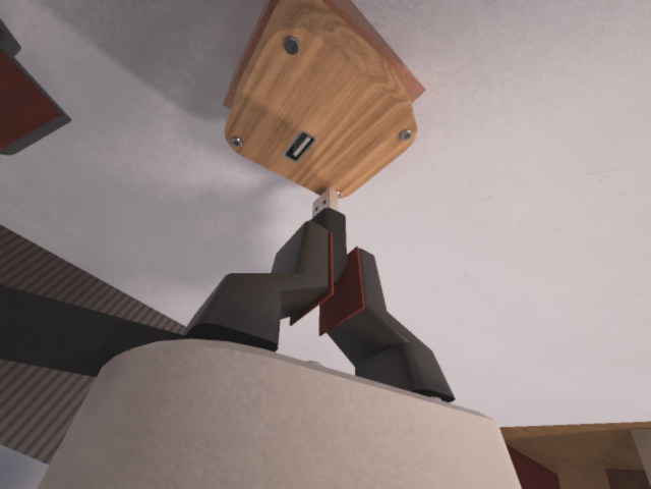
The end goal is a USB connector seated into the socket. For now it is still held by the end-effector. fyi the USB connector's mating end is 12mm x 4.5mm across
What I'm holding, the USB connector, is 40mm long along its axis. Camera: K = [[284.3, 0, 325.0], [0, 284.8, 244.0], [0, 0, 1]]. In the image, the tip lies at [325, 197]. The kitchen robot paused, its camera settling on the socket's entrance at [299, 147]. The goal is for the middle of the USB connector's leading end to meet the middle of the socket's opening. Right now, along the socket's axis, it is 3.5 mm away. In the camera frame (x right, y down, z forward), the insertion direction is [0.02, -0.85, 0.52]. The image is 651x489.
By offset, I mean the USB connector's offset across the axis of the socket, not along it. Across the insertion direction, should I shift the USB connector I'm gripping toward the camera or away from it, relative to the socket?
I should shift it toward the camera.
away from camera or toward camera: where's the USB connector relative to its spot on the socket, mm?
away from camera, 21.7 mm
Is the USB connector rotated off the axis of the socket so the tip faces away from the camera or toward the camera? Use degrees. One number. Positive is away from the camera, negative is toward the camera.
0
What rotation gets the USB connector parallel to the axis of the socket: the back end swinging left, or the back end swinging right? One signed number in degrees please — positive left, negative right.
0
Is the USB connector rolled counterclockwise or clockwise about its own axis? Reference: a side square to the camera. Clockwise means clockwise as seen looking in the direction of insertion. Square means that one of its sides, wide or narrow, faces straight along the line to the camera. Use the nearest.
Clockwise
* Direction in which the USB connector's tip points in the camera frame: [0.01, -0.85, 0.52]
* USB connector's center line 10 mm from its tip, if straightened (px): [324, 216]
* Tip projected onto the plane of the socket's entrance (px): [325, 190]
